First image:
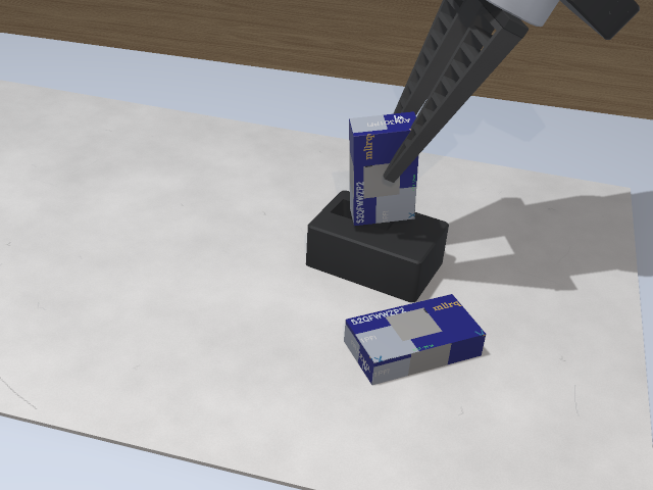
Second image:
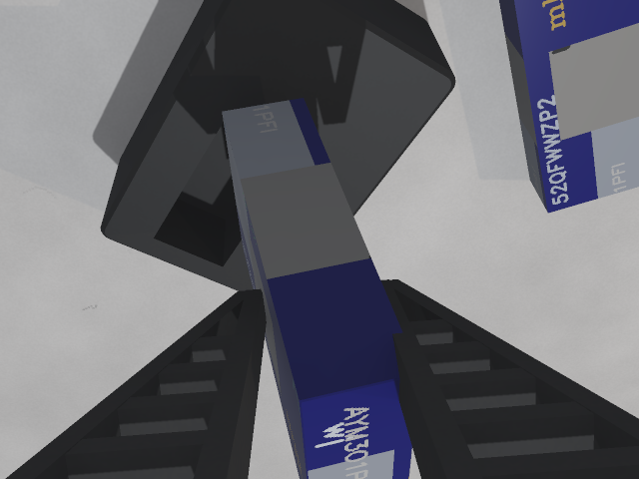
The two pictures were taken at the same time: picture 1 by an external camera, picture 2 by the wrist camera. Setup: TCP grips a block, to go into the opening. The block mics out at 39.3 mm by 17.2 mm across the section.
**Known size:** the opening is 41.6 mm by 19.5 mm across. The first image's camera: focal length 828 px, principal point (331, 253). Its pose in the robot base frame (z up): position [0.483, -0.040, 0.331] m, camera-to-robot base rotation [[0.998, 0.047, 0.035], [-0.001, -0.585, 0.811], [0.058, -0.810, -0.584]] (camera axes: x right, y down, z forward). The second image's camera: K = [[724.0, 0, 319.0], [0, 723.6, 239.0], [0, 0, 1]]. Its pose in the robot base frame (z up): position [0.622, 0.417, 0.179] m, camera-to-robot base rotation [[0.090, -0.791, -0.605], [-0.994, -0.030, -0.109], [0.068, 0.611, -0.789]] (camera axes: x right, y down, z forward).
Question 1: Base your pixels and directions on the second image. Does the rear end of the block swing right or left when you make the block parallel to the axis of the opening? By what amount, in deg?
Left, 10 degrees

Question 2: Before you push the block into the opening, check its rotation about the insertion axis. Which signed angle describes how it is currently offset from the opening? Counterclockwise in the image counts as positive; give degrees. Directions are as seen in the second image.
+35°

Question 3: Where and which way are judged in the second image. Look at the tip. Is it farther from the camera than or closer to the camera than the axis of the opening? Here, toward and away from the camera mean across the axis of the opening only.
Closer

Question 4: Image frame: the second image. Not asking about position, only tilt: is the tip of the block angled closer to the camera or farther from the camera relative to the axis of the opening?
Closer

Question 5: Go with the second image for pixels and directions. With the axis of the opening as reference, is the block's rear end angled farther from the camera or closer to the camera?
Farther
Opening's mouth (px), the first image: (364, 214)
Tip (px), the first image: (381, 213)
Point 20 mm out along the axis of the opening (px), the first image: (366, 188)
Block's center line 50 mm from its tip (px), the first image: (383, 153)
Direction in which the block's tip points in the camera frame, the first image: [0.02, 0.69, 0.72]
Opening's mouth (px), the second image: (226, 194)
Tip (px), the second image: (270, 177)
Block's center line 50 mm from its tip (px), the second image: (324, 348)
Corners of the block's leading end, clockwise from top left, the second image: (221, 110), (303, 97), (311, 233), (242, 246)
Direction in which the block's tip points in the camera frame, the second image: [-0.24, -0.67, 0.70]
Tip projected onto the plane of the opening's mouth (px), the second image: (270, 159)
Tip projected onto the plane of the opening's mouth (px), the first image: (380, 223)
